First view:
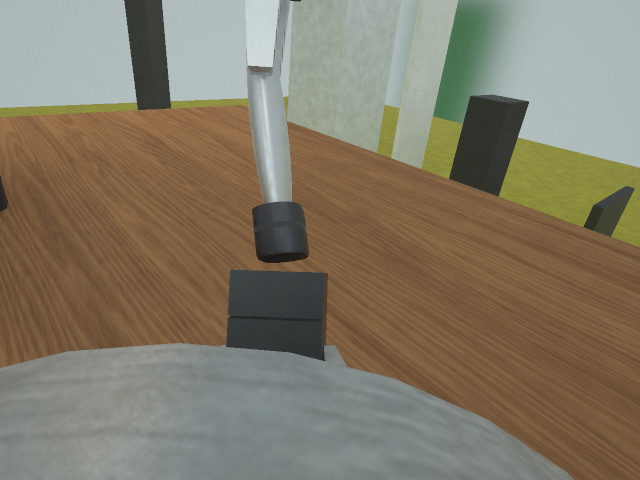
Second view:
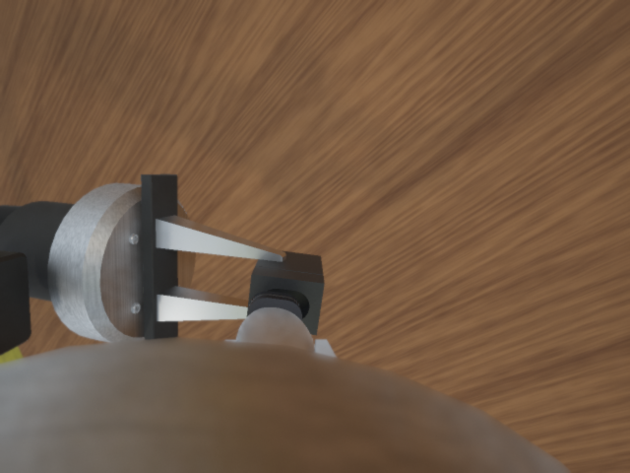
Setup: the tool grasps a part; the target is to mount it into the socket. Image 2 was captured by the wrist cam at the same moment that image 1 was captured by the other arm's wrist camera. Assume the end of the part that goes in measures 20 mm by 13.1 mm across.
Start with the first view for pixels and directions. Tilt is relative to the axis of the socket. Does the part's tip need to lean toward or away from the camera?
It needs to lean away from the camera.
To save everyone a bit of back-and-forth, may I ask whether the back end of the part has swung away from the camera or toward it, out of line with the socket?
Away
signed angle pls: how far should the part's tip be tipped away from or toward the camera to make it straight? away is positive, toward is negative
+5°
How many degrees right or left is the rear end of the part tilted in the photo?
8° left.
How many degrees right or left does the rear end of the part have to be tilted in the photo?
8° right.
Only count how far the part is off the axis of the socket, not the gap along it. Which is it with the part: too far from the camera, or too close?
Too close to the camera, 3.7 mm.
